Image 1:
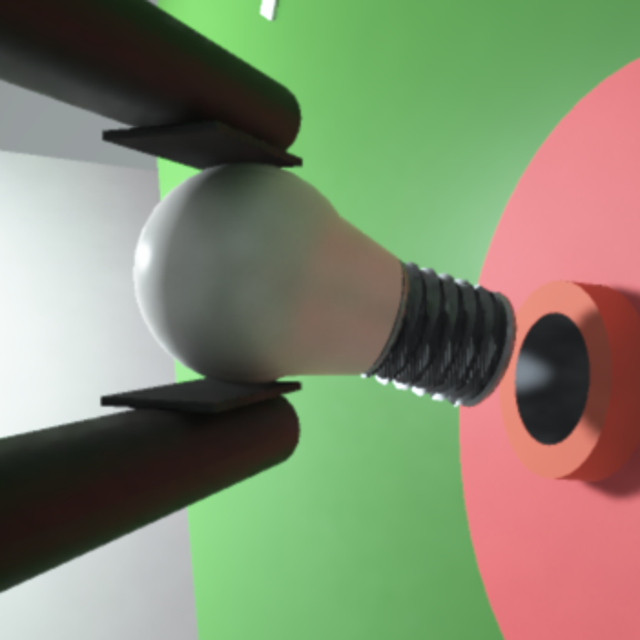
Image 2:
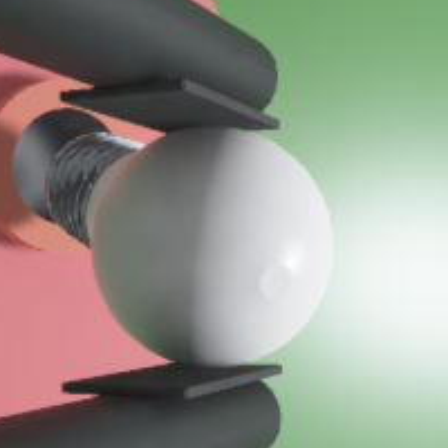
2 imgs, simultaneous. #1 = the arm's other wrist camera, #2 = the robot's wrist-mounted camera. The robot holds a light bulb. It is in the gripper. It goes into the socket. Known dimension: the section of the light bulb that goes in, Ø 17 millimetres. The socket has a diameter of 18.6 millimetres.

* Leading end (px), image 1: (484, 350)

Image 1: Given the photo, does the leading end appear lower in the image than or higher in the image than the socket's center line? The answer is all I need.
Higher

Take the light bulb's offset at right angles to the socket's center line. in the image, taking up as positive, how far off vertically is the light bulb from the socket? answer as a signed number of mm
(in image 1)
+2.9 mm

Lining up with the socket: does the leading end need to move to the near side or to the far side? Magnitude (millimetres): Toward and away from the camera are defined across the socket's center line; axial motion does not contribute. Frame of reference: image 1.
0.2 mm to the near side
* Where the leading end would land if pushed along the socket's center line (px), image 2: (70, 185)
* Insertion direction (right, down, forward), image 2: [-0.49, -0.08, 0.87]
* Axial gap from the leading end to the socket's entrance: 10.1 mm
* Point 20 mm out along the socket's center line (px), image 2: (122, 165)
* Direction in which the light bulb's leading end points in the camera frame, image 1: [0.94, 0.30, 0.19]
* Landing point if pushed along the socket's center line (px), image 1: (550, 357)

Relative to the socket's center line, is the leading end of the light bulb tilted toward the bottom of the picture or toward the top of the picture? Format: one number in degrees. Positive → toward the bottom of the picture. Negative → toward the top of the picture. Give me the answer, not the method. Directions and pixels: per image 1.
11

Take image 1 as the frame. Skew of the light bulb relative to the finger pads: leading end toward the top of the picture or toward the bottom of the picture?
Down
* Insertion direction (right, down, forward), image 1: [0.97, 0.10, 0.20]
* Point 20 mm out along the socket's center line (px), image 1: (416, 365)
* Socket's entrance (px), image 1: (549, 378)
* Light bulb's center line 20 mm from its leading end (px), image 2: (154, 217)
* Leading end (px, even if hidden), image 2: (95, 186)
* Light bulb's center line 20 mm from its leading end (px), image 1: (351, 308)
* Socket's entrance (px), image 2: (68, 167)
